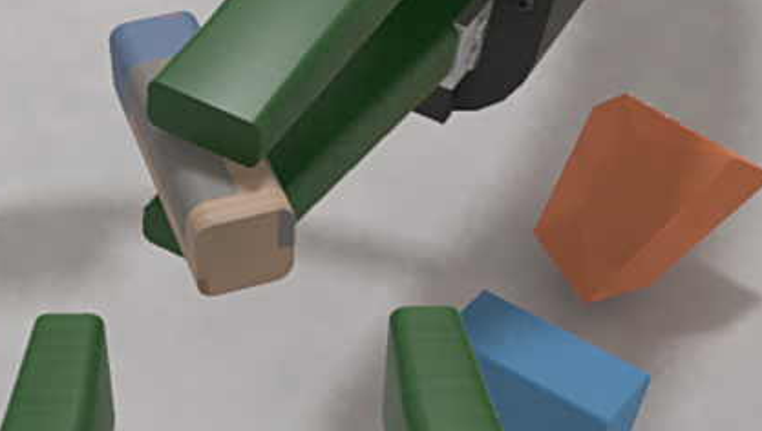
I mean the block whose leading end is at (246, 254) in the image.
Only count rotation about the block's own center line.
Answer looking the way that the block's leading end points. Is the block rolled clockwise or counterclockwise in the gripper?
clockwise
